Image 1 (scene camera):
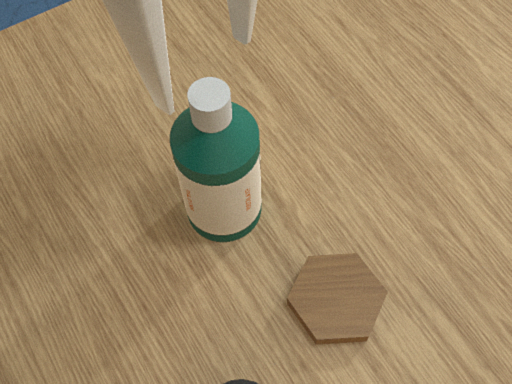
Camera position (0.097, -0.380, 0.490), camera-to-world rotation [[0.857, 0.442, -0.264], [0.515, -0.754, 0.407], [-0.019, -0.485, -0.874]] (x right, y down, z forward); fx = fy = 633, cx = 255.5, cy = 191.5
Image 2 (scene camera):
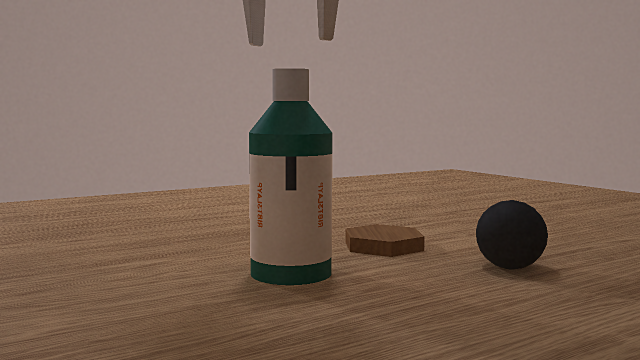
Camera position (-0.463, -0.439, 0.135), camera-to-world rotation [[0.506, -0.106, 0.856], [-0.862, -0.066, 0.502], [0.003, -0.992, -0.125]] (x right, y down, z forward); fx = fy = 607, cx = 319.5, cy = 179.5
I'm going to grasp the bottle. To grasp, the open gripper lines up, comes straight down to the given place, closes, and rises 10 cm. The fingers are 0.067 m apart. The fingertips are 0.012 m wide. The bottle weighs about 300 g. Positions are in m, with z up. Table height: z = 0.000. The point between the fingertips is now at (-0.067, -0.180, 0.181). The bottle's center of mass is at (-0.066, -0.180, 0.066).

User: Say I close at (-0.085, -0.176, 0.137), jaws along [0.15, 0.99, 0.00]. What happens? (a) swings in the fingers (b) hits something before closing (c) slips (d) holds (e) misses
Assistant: c
